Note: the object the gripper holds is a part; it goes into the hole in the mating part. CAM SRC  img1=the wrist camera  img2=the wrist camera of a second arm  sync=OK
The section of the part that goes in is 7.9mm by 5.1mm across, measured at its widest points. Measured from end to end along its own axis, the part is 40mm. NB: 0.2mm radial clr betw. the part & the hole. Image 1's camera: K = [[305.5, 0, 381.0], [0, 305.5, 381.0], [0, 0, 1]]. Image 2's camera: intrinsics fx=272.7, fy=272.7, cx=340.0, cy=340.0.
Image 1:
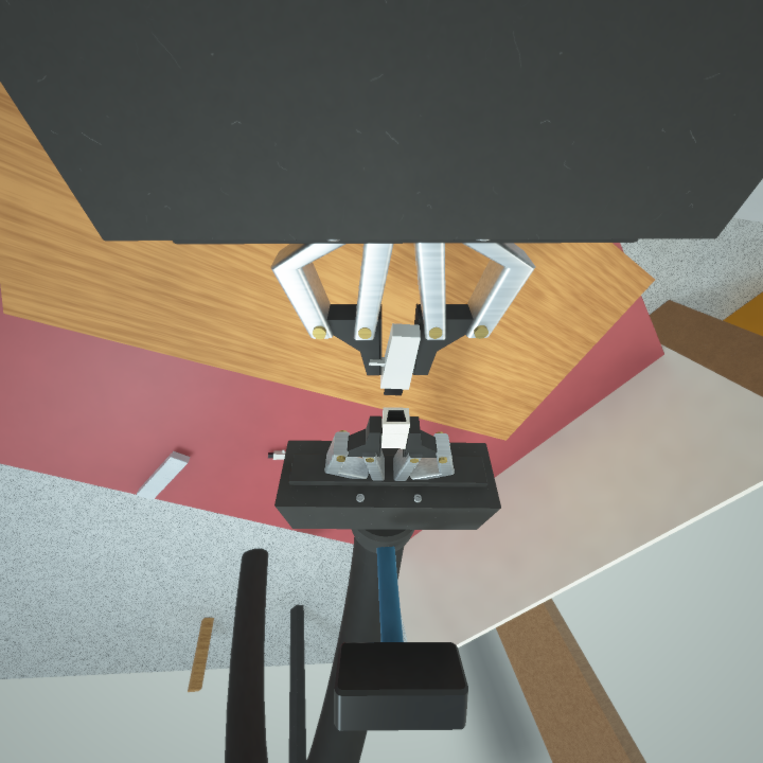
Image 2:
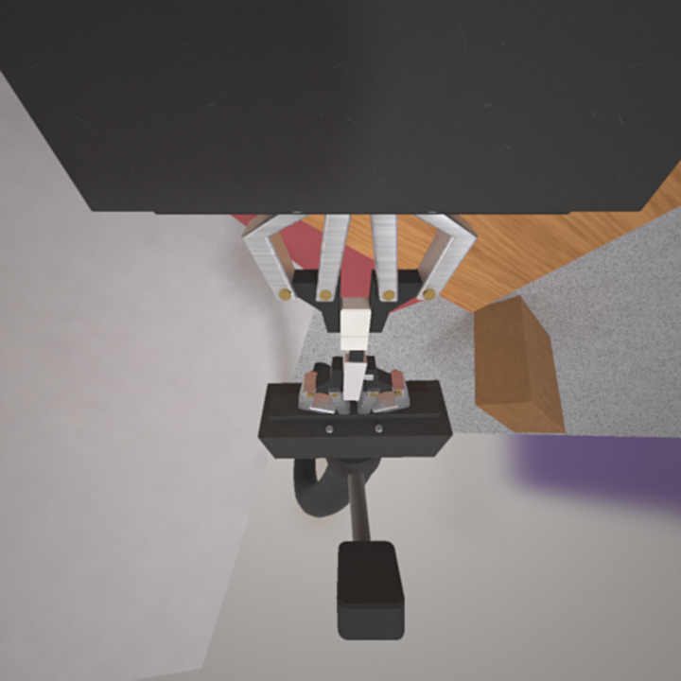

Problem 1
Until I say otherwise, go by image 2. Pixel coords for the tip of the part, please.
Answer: (356, 347)
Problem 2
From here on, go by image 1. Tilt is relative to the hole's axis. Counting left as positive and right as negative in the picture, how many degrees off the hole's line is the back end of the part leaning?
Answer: -4°
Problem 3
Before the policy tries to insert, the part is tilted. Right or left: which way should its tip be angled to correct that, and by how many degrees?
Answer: Right, 4 degrees
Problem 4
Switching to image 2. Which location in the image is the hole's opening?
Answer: (353, 342)
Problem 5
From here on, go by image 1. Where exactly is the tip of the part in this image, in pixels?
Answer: (392, 390)
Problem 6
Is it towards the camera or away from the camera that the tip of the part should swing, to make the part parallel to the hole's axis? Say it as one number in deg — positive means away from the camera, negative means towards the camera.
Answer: -7
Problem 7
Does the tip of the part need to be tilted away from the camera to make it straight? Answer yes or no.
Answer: no
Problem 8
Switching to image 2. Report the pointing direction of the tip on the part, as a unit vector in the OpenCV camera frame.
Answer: [0.05, -0.77, -0.64]
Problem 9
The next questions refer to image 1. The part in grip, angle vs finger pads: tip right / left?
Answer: Left
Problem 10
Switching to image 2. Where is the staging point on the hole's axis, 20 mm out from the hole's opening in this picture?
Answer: (352, 368)
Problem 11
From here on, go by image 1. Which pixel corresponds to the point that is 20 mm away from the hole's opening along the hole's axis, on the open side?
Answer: (399, 388)
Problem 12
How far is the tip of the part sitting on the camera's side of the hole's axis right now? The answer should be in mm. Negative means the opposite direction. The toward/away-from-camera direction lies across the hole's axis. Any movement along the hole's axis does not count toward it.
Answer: -5.9
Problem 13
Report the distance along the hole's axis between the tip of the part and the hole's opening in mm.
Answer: 10.6 mm
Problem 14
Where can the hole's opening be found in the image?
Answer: (396, 415)
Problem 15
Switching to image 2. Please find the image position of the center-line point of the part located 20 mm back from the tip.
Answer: (353, 374)
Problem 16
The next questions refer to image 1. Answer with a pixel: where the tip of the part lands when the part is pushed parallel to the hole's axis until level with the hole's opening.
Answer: (390, 404)
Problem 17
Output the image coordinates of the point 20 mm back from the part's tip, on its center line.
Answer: (398, 364)
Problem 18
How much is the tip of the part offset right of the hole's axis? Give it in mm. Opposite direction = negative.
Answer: -3.0
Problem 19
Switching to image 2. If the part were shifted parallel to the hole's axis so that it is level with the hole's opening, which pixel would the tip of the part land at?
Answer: (357, 333)
